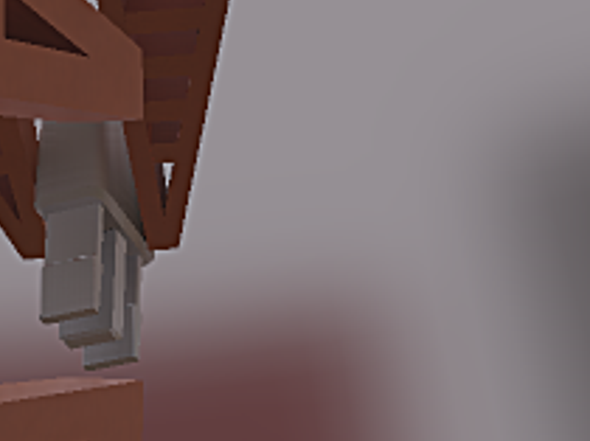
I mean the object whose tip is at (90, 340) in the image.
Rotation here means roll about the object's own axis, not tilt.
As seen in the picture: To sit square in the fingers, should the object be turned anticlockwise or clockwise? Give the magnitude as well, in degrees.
13.0° clockwise
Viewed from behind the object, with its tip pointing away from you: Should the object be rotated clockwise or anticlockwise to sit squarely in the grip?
anticlockwise
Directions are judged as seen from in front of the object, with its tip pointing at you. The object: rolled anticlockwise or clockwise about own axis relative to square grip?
anticlockwise
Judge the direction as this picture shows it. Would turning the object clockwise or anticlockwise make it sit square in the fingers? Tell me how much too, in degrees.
13.0° clockwise
